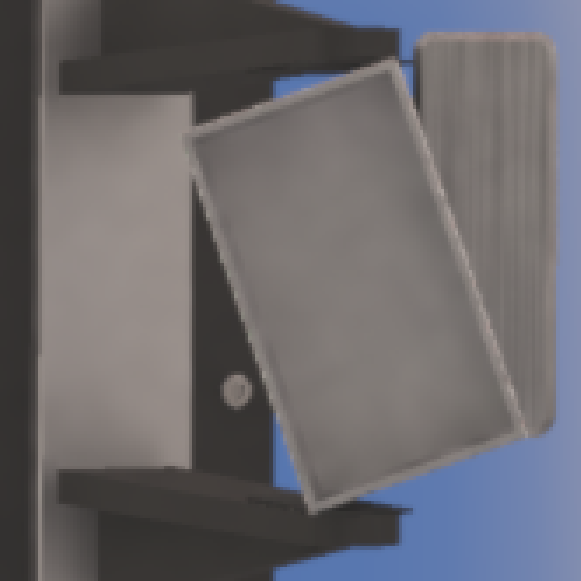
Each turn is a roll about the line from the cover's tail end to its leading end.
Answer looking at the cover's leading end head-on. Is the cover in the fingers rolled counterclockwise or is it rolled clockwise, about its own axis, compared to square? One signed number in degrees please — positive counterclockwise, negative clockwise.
19.2
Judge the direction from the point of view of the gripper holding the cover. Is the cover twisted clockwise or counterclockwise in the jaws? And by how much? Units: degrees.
Clockwise, 19.2°
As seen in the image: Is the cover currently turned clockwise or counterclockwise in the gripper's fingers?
Counterclockwise
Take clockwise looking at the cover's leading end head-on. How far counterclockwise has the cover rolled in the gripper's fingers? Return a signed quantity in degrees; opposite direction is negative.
19.2
